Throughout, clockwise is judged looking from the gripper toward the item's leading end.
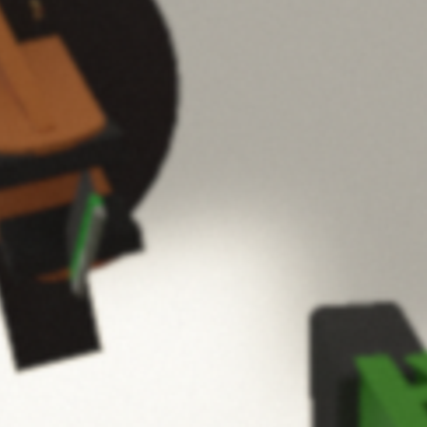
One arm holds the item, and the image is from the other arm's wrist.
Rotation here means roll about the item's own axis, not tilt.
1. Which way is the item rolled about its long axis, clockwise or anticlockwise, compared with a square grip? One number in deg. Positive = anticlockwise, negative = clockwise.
25
